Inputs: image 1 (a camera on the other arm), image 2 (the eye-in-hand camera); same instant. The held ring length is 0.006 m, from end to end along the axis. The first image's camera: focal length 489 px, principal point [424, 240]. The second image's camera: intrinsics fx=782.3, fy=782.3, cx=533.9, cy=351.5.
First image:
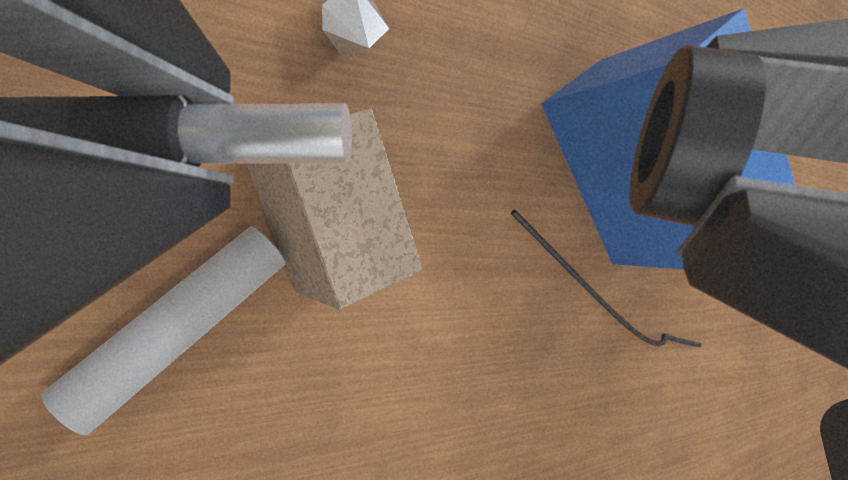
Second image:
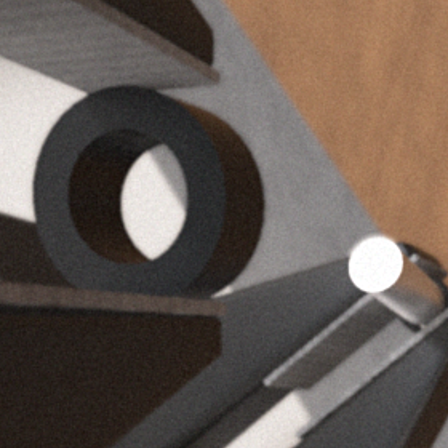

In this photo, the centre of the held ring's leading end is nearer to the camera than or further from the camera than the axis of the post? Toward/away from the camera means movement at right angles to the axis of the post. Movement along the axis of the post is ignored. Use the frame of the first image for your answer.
nearer
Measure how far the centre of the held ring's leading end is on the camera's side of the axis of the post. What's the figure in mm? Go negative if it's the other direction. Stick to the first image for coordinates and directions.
6.3
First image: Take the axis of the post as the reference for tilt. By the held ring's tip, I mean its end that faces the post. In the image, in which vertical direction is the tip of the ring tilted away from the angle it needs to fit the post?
Up
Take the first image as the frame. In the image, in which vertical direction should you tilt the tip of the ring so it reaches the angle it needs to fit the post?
Down
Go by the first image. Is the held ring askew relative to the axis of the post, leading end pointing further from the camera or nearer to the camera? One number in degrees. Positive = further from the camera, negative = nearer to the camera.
12
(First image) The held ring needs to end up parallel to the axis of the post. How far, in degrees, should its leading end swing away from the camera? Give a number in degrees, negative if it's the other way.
-12
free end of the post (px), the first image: [346, 133]
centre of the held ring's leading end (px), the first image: [654, 132]
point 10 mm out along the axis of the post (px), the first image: [437, 133]
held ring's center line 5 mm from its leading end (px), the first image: [710, 142]
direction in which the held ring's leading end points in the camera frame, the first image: [-0.96, -0.23, 0.19]
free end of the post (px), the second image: [375, 264]
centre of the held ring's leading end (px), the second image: [176, 205]
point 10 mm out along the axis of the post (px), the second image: [339, 235]
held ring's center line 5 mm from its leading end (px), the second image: [133, 198]
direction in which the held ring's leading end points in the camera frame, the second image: [0.19, -0.08, 0.98]
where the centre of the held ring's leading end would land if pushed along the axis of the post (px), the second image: [339, 304]
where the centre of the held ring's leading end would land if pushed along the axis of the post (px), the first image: [335, 134]
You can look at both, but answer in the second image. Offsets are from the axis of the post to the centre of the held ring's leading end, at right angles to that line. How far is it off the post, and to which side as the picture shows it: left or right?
4.3 mm to the left
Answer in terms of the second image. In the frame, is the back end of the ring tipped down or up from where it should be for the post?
down
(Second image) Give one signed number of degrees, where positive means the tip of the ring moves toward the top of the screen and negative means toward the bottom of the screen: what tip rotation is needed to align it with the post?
-16
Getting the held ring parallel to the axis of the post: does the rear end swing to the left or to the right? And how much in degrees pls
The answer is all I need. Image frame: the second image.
0°
